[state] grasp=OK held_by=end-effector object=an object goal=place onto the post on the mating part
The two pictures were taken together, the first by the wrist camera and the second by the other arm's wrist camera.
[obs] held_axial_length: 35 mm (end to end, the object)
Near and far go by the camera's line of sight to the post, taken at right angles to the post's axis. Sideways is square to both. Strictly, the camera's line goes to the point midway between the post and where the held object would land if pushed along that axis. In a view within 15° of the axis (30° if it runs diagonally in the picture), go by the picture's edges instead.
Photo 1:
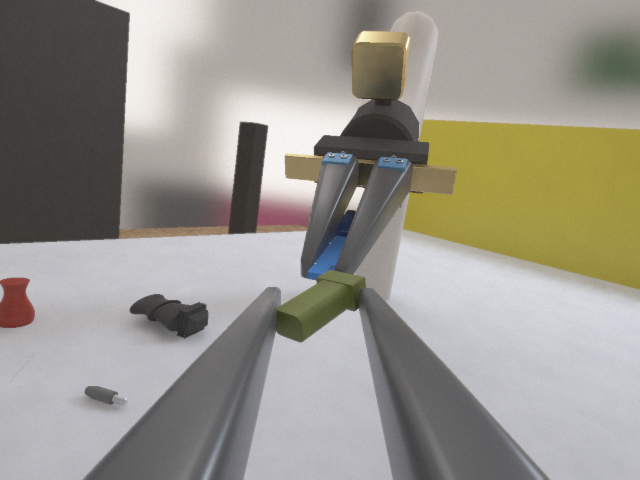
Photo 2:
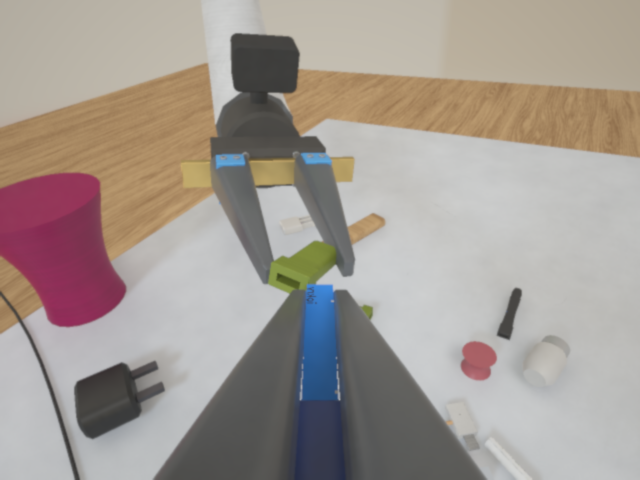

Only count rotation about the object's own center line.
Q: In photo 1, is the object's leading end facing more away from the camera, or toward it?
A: away
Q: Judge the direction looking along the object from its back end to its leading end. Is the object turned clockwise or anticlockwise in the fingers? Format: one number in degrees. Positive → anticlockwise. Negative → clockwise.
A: 10
